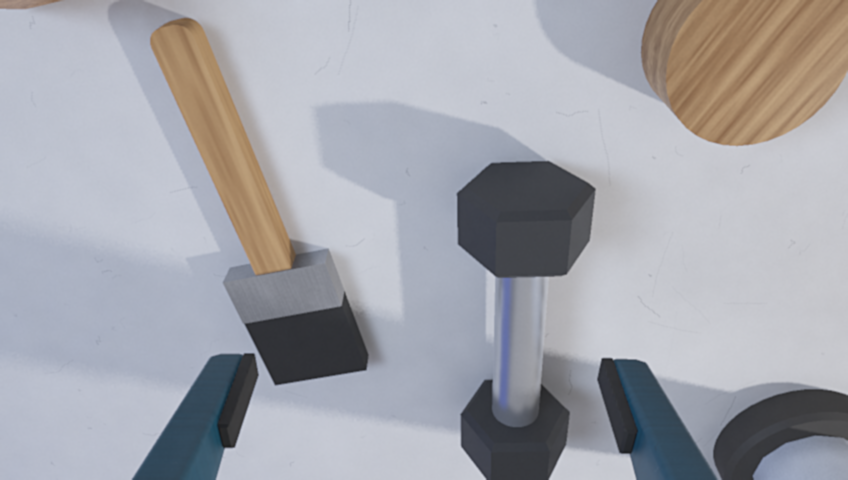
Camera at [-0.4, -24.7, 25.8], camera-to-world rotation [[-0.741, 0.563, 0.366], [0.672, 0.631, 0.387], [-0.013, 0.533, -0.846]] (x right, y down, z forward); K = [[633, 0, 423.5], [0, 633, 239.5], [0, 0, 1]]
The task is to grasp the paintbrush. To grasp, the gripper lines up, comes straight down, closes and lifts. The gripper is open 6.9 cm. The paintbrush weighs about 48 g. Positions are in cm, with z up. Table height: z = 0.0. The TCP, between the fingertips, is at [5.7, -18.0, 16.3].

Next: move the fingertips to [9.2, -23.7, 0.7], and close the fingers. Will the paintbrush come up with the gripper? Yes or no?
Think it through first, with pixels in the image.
Open fingertips: [182, 54] and [355, 55]
Their height above the table: 0.7 cm
Way in: a finger hits the paintbrush at [178, 64].
Answer: No
